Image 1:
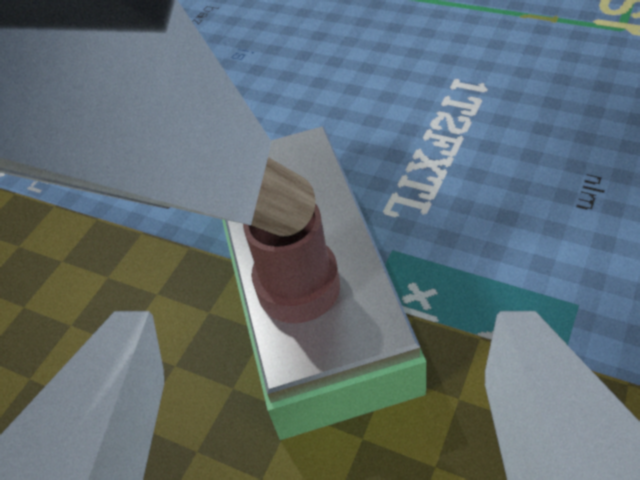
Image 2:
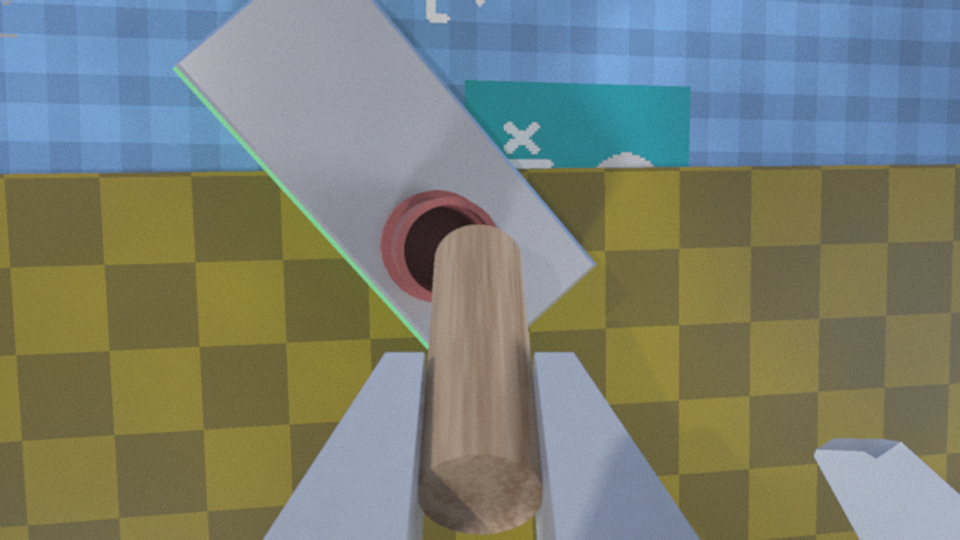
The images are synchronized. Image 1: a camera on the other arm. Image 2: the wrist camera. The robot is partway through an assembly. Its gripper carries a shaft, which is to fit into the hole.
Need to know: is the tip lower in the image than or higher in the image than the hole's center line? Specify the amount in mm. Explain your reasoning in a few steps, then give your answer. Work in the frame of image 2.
Tip at (478, 261), hole at (449, 250)
Gap along the axis ≈ 8.7 mm
Pushed straight in, it lands at (470, 258)
Its miss has a component of 8.3 px down in the image
Scale that way ≈ 5.57 px/mm
Offset = 8.3 / 5.57 = 1.5 mm
Answer: Lower, 1.5 mm
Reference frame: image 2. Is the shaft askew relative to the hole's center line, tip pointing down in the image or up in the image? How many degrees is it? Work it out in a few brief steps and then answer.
Tip at (478, 261)
30 mm back along its center line: (479, 388)
If it were straight, that would be at (516, 274)
The difference has a component of 118.3 px down in the image
At about 7.53 px/mm, that's 118.3 / 7.53 = 15.7 mm
Its back end leans asin(15.7 / 30) = 32° that way, so its tip points up in the image
Answer: Up, 32 degrees
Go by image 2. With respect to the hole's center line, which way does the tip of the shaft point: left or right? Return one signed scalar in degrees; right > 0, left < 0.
8
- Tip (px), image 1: (286, 204)
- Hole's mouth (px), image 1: (281, 220)
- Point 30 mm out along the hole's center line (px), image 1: (258, 125)
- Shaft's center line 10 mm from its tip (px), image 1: (264, 193)
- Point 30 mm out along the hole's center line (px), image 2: (476, 259)
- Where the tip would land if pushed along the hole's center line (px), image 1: (292, 228)
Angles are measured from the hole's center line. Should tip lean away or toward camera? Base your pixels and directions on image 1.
toward
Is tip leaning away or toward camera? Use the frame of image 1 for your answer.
away
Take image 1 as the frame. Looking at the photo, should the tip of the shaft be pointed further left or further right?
It should be pointed further left.
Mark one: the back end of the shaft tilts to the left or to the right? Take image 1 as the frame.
left
